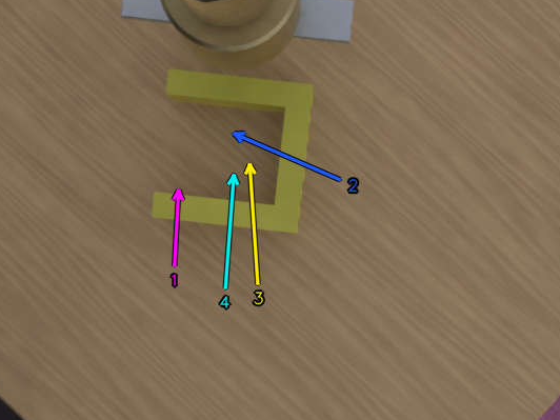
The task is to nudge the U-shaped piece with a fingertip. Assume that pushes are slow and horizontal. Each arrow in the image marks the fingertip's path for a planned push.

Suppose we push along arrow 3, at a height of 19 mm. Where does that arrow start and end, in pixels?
From [257, 283] to [249, 164]

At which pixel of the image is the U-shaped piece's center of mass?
[249, 154]

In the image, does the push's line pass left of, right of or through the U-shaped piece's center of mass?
Through it

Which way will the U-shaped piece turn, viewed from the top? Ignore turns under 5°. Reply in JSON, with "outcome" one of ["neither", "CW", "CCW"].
{"outcome": "neither"}
